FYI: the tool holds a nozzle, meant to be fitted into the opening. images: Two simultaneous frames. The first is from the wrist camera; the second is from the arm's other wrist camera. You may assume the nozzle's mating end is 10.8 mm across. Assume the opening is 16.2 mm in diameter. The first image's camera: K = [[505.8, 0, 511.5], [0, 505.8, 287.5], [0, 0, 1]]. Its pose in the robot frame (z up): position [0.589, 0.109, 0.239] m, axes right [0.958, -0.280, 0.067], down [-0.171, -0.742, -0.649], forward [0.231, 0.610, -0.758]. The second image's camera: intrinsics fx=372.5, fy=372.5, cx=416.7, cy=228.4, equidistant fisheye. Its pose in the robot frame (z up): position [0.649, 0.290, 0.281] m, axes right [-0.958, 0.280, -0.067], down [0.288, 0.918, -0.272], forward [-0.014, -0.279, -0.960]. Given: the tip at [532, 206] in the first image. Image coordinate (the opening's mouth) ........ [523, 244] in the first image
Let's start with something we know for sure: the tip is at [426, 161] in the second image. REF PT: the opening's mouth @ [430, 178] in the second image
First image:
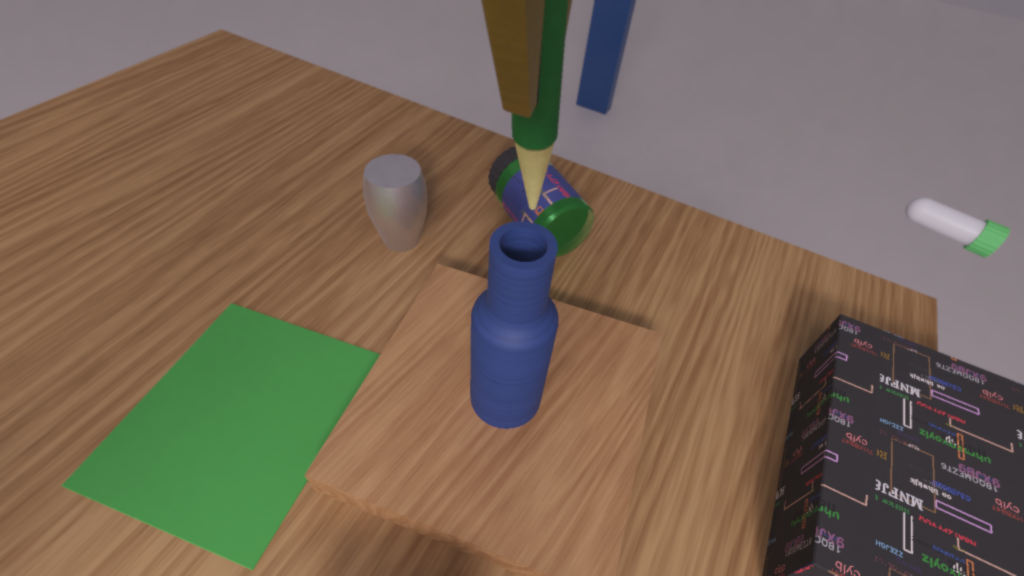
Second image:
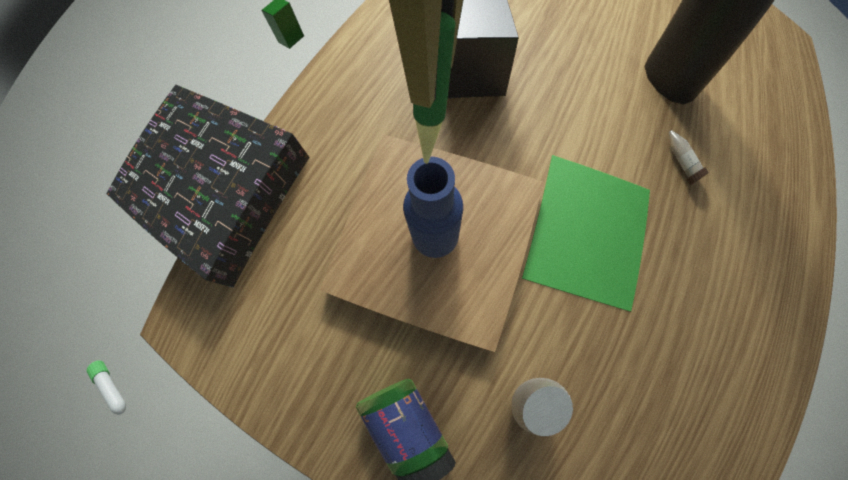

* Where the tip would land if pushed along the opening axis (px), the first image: [527, 245]
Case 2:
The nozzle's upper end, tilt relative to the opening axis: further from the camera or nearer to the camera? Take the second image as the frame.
Further
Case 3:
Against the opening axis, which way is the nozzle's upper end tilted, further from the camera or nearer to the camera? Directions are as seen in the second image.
Further
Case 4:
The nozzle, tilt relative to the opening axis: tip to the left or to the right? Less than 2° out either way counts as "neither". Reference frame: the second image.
Left
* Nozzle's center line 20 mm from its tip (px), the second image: [428, 130]
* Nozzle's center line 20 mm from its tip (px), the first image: [534, 159]
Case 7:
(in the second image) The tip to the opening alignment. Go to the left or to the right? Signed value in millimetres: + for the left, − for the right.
-1.3
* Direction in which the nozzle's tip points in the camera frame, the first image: [0.02, 0.51, 0.86]
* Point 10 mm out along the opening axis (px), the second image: [430, 169]
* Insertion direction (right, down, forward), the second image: [0.07, 0.27, 0.96]
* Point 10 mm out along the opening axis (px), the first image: [526, 221]
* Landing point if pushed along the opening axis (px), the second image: [427, 177]
